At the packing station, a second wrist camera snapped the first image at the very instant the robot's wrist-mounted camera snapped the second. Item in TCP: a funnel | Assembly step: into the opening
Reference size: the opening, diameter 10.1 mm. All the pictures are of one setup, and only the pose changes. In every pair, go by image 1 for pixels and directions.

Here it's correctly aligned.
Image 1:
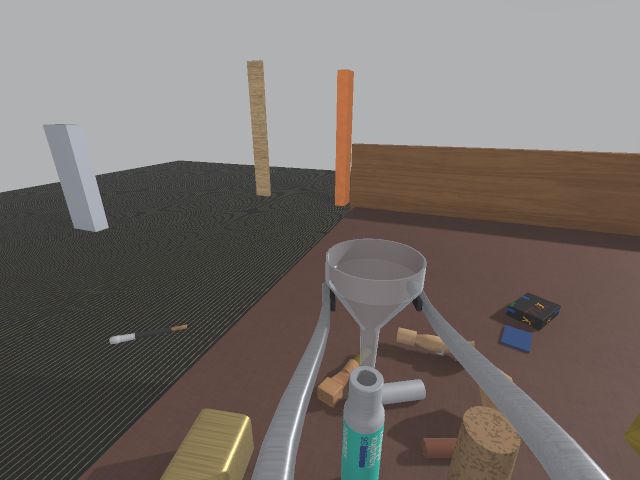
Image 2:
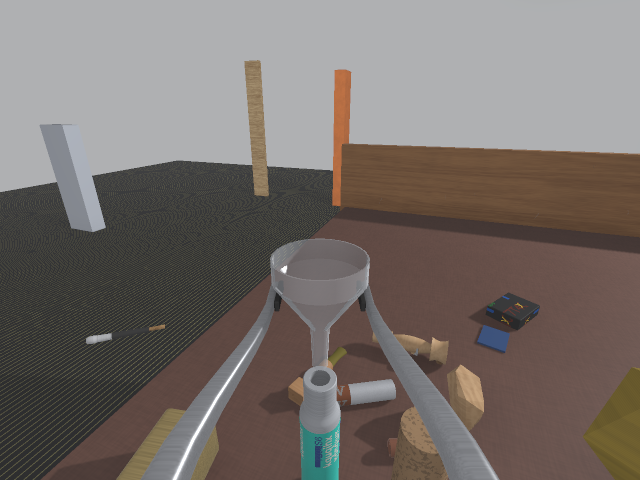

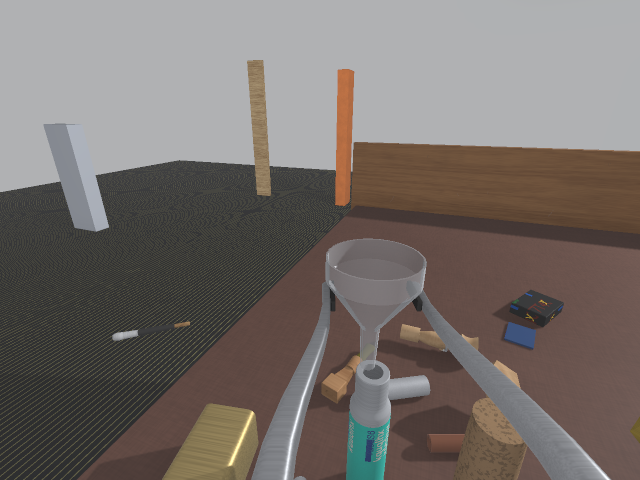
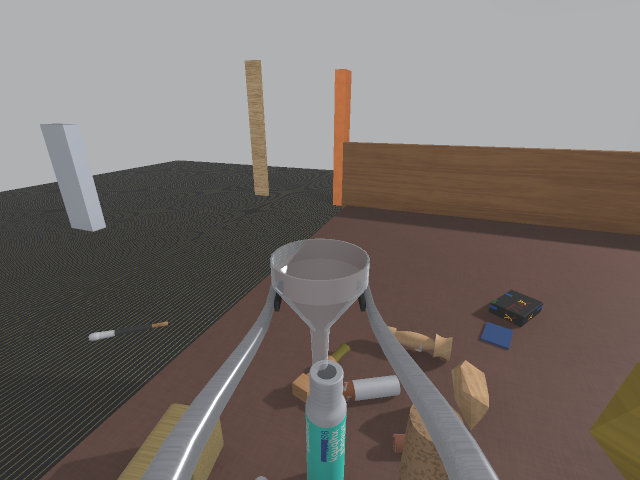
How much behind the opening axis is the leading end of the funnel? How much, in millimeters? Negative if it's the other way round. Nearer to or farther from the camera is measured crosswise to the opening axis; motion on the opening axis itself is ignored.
-1.4

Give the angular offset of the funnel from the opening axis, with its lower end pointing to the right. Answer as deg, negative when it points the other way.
0
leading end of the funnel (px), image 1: [367, 364]
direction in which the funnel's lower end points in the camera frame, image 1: [0.00, 0.93, 0.37]
